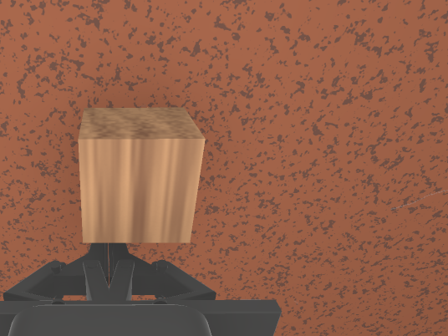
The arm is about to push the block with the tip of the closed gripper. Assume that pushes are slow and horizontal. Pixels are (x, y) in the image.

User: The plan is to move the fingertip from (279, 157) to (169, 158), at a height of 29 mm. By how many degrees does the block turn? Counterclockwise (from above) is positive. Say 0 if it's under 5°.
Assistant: 19
